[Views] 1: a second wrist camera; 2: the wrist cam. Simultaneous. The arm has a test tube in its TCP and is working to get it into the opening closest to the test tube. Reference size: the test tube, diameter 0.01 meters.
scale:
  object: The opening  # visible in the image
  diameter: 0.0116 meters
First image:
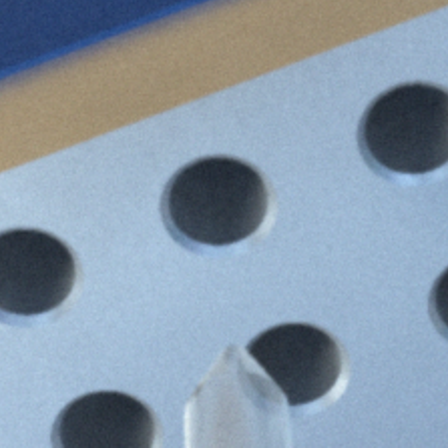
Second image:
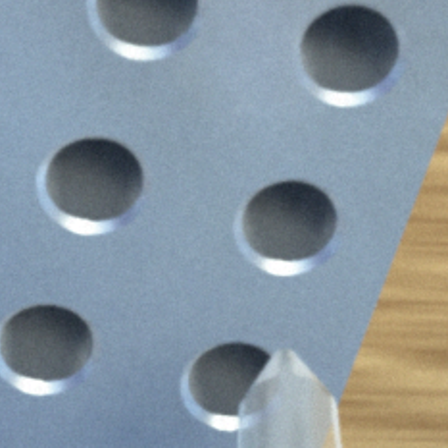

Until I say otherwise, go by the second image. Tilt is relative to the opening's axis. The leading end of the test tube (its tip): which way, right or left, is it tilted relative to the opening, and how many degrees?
Right, 2°

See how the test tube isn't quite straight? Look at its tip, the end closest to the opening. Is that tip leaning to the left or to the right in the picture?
Right

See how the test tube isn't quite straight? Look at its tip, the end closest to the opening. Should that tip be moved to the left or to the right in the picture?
Left

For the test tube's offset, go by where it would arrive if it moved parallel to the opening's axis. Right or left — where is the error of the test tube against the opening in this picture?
Left

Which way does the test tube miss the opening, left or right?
left

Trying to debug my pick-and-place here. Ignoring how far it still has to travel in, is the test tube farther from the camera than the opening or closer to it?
Closer

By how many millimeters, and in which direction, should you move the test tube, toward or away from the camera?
1.0 mm away from the camera
